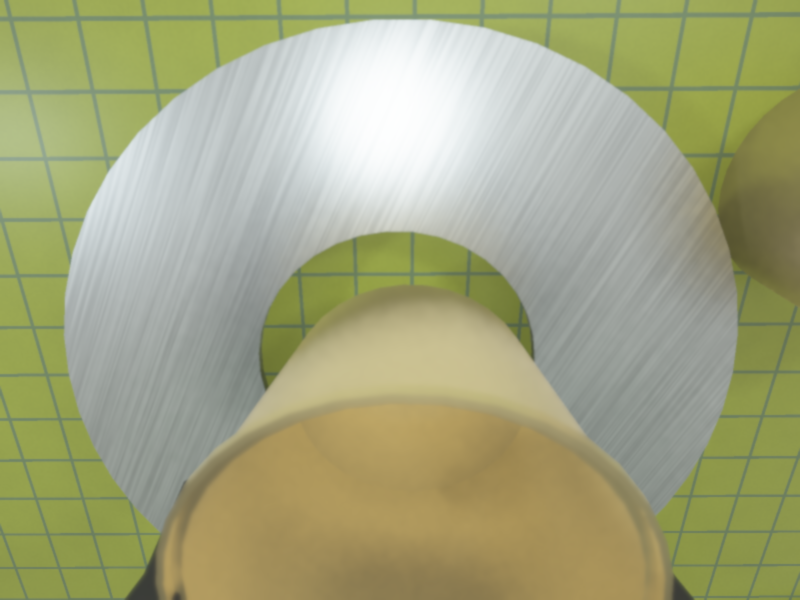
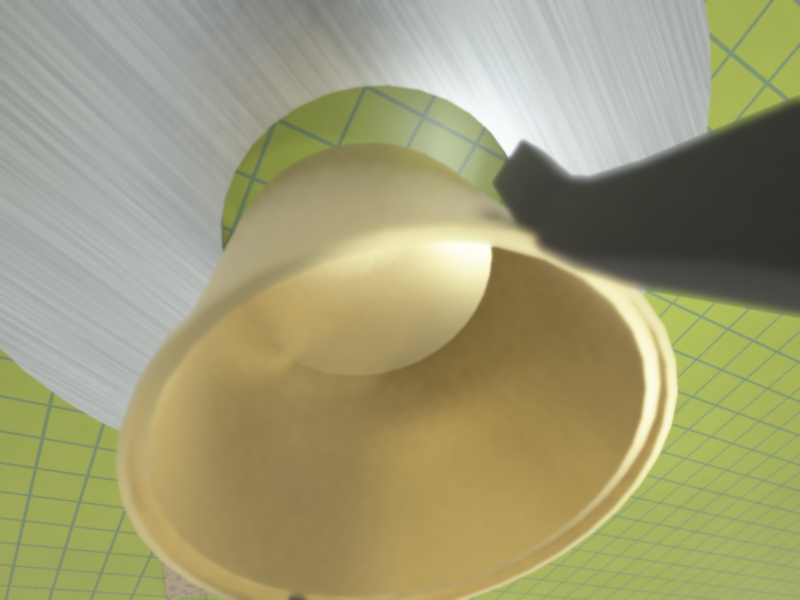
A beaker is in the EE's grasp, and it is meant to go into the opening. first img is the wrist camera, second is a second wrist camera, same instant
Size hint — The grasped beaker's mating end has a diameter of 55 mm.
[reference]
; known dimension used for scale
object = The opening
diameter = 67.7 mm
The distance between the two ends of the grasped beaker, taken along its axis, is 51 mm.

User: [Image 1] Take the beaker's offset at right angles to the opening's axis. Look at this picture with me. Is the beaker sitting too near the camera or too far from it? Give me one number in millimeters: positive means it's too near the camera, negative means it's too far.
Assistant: -3 mm
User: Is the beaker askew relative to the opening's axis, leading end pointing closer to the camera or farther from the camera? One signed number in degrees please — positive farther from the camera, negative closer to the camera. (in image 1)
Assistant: -1
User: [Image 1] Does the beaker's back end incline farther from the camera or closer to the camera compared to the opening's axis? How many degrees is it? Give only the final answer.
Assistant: farther, 1°
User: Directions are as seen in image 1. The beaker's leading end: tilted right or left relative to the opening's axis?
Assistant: right
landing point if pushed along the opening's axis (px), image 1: (408, 375)
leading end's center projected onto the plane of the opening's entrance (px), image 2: (362, 252)
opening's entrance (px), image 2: (378, 245)
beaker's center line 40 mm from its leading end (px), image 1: (409, 542)
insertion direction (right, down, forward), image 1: [0.00, -0.36, 0.93]
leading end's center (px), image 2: (367, 275)
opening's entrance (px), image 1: (396, 366)
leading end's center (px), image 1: (410, 397)
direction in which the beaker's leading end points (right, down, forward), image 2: [-0.16, -0.53, 0.83]
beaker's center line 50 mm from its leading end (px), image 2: (414, 470)
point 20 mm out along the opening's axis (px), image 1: (397, 412)
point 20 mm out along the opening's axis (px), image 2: (392, 294)
